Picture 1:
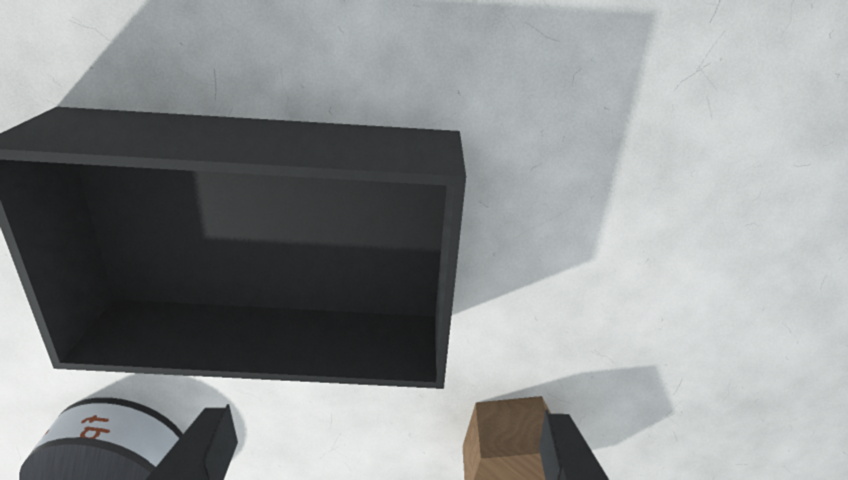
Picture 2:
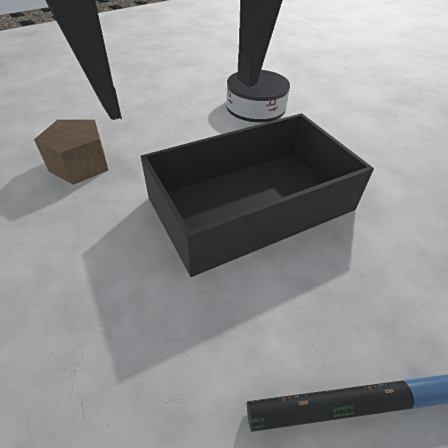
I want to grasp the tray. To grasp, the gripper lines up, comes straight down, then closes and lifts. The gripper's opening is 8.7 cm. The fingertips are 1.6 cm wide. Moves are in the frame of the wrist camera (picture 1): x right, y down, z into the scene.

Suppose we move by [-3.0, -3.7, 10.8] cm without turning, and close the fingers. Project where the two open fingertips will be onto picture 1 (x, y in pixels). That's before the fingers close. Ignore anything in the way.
[251, 270] and [431, 273]

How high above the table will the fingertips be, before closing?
1.8 cm

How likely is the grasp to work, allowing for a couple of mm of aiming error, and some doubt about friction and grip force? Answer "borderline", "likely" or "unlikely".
unlikely

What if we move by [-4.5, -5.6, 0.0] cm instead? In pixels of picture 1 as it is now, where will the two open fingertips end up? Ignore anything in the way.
[75, 223] and [383, 228]

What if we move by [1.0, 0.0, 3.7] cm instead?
[298, 387] and [546, 392]

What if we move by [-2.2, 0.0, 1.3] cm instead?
[177, 408] and [460, 413]

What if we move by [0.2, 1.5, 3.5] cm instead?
[275, 431] and [525, 435]

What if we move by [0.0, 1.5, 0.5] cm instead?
[240, 470] and [538, 475]

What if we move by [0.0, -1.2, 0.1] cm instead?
[234, 379] and [541, 384]

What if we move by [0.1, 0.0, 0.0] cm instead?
[239, 423] and [546, 428]
